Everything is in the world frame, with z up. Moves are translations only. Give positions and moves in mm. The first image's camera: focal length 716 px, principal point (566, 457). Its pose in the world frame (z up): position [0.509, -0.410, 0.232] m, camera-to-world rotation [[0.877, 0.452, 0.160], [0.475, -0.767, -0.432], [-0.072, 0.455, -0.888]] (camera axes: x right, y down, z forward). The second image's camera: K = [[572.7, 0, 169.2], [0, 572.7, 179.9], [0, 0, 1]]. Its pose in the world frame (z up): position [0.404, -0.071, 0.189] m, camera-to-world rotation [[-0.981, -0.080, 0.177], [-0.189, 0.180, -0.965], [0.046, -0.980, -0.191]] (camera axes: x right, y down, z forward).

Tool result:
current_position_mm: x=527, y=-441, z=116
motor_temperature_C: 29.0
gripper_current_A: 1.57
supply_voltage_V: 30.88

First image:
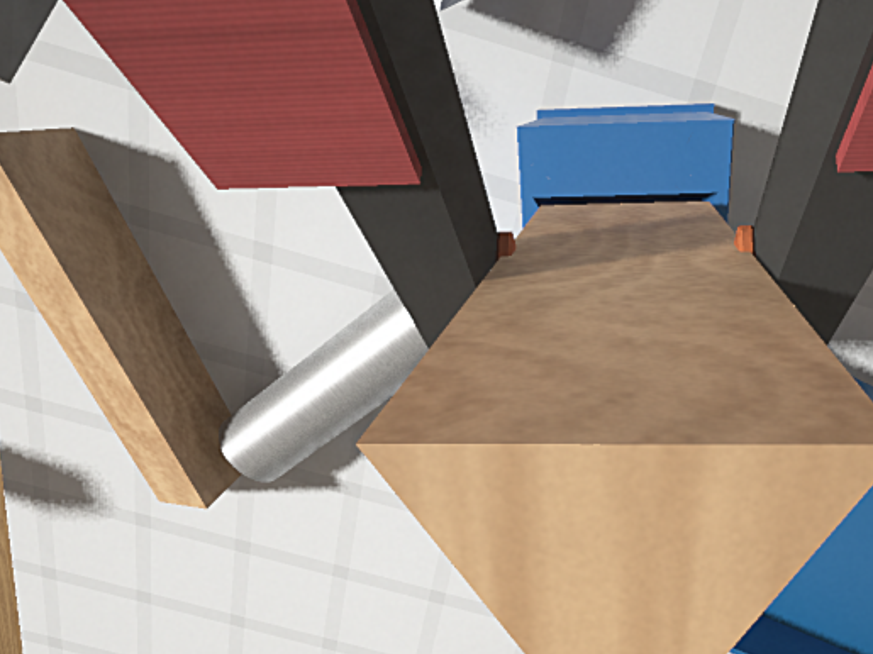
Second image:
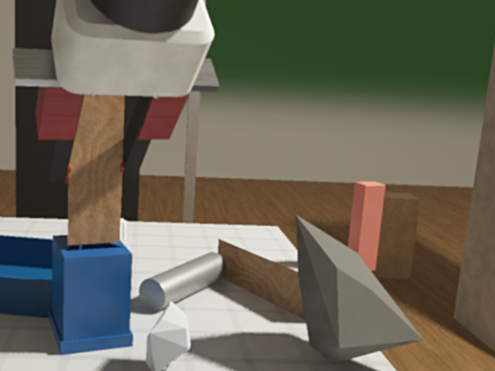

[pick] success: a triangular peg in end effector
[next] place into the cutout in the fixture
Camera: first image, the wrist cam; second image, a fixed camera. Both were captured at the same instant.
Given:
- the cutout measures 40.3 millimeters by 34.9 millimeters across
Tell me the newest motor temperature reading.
29.0 C
